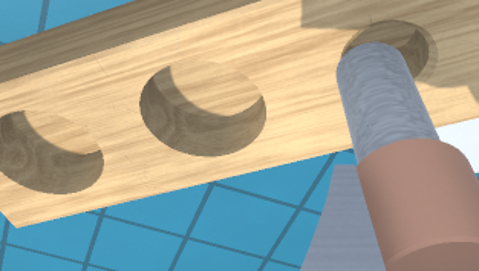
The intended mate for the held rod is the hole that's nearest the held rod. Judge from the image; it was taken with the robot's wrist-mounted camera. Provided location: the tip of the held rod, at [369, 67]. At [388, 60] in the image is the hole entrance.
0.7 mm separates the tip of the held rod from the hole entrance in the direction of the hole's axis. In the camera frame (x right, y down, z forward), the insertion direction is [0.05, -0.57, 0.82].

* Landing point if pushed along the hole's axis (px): [368, 66]
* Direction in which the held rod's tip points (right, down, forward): [-0.02, -0.53, 0.85]
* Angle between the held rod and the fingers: 0°
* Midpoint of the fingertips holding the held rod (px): [412, 188]
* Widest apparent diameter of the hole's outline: 83 px
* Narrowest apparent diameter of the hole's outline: 65 px

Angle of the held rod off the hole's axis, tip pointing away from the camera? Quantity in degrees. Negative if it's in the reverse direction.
2
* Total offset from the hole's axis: 4 mm
